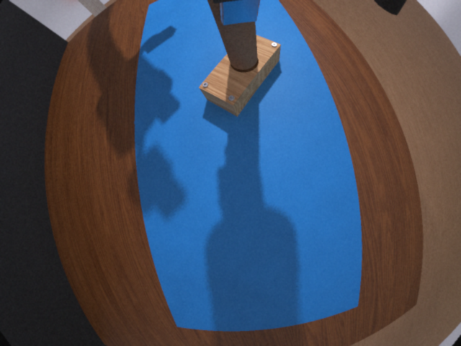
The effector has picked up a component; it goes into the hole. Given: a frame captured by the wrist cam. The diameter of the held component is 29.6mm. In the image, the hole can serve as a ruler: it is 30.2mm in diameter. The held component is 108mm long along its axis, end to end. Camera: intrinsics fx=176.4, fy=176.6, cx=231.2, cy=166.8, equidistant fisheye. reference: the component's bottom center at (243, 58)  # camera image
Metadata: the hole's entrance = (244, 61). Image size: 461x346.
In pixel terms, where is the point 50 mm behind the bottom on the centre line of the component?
(237, 27)

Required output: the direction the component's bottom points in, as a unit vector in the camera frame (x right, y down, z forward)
[0.16, -0.04, 0.99]

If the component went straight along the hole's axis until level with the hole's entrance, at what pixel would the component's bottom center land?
(243, 60)

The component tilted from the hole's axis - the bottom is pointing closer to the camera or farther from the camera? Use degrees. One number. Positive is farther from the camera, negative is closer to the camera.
8

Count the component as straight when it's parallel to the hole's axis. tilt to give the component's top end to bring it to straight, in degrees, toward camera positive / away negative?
-8°

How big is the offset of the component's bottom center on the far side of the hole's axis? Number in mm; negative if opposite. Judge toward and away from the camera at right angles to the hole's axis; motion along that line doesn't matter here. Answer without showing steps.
1.5
